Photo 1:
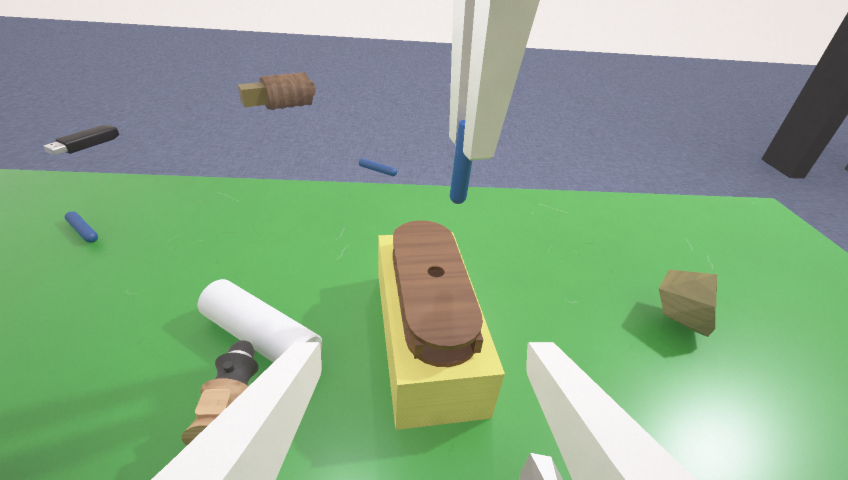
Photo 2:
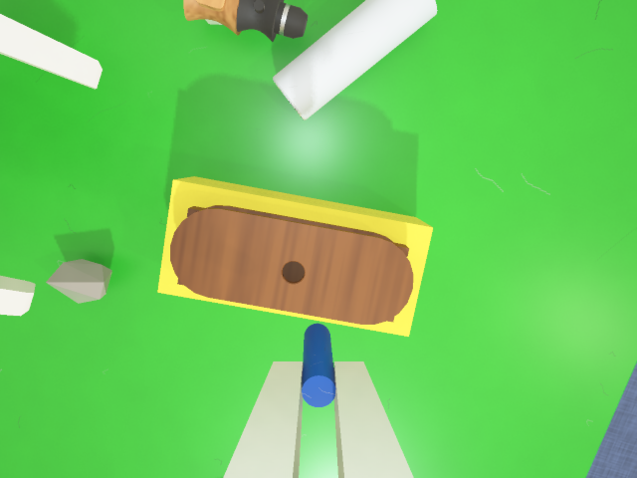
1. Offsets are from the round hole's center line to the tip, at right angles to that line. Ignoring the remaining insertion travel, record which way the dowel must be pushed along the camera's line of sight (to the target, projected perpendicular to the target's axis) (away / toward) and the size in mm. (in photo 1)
Toward, 12 mm
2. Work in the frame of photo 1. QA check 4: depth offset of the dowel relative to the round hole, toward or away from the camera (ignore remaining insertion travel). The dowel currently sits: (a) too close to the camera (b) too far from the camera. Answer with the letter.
b
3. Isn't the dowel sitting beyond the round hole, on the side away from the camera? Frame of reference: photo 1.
Yes
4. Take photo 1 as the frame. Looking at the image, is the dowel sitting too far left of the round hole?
No
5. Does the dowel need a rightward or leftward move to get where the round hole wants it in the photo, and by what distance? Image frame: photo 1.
Leftward, 6 mm
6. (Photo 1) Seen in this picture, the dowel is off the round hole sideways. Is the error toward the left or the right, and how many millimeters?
Toward the right, 6 mm
